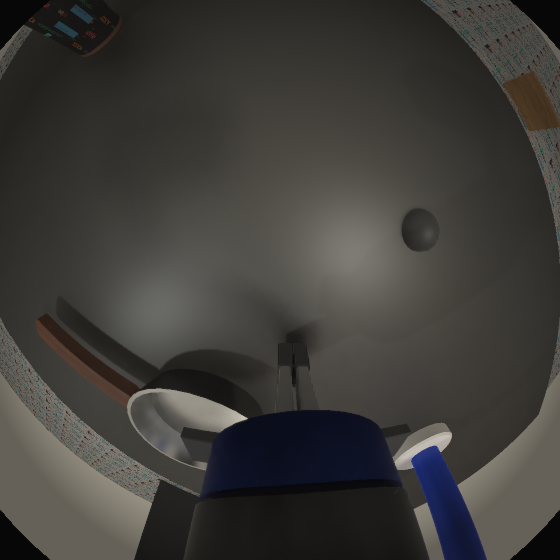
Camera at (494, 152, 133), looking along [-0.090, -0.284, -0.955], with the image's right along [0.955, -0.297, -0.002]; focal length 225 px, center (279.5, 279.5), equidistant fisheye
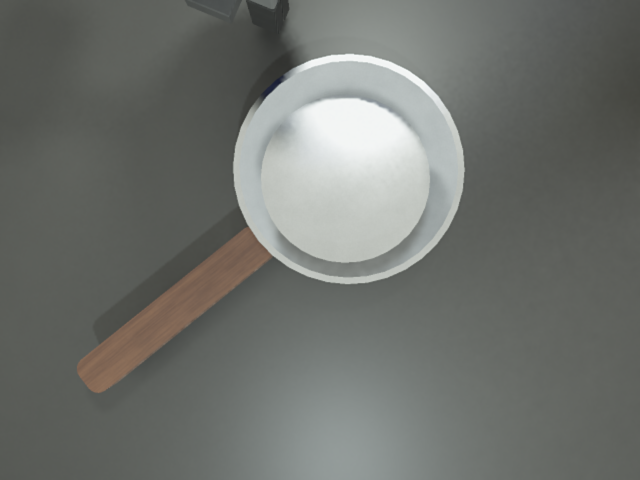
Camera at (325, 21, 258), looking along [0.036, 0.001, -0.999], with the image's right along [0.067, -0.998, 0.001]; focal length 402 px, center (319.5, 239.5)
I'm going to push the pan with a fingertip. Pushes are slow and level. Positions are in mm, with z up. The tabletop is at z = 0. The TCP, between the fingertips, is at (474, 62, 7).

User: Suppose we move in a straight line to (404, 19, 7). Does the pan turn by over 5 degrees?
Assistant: Yes.

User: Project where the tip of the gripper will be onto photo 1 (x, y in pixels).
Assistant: (224, 408)

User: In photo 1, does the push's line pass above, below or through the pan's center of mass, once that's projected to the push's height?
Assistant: Below it
